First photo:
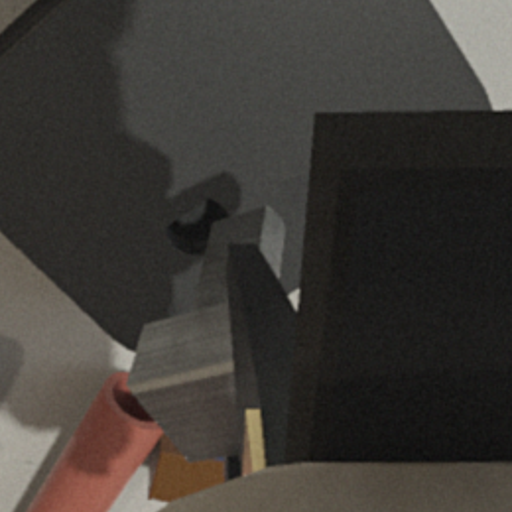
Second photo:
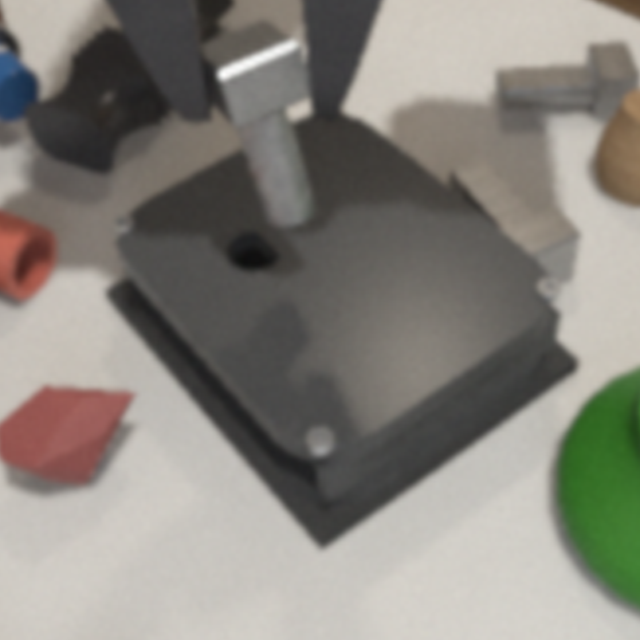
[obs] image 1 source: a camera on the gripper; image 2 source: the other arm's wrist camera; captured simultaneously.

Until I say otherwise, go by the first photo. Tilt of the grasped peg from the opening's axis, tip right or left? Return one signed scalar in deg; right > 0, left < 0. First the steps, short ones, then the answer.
Tip at [248, 226]
30 mm back along its center line: [226, 344]
If it were straight, that would be at [265, 320]
The difference has a component of 41.0 px left
At about 6.51 px/mm, that's 41.0 / 6.51 = 6.3 mm
Its rear end leans asin(6.3 / 30) = 12° that way, so its tip points right
So: 12
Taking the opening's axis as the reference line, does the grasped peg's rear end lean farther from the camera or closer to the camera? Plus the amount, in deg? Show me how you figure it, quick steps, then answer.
Tip at [248, 226]
30 mm back along its center line: [226, 344]
If it were straight, that would be at [265, 320]
The difference has a component of 23.3 px farther from the camera
At about 5.23 px/mm, that's 23.3 / 5.23 = 4.5 mm
Its rear end leans asin(4.5 / 30) = 9° that way, so its tip points closer to the camera
So: farther, 9 degrees
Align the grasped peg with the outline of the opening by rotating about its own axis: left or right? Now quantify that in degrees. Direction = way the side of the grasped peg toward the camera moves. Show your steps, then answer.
Across its tip, its midline runs from [221, 235] to [277, 217]
Matched to the opening, that would run from [224, 239] to [274, 213]
So it's rolled about 10° right
So: left, 10 degrees
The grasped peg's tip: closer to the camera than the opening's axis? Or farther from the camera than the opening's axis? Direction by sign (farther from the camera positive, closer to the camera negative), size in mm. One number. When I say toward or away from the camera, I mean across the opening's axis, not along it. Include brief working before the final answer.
The first photo: tip at [248, 226], opening at [198, 227]
The second photo: tip at [293, 212], opening at [254, 250]
Let g be the gap along the axis, d the offset away from the first photo's camera, and s the offset to the right in the first photo
s ≈ 10.1 mm
In the first photo it looks 0.5 mm out along the axis: 0.48 g + 0.88 d - 0.06 s = 0.5
In the second photo it looks 7.5 mm out along the axis: 0.69 g + 0.03 d - 0.72 s = 7.5
Solving: g = 21.9 mm, d = -10.7 mm
So: -10.7
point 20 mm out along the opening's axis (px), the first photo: [200, 275]
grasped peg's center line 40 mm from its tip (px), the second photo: [249, 63]
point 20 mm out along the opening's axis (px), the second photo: [245, 194]
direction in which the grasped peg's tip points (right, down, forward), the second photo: [0.24, 0.74, 0.63]
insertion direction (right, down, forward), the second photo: [0.07, 0.62, 0.78]
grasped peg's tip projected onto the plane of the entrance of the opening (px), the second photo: [299, 274]
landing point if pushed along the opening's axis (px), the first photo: [239, 176]
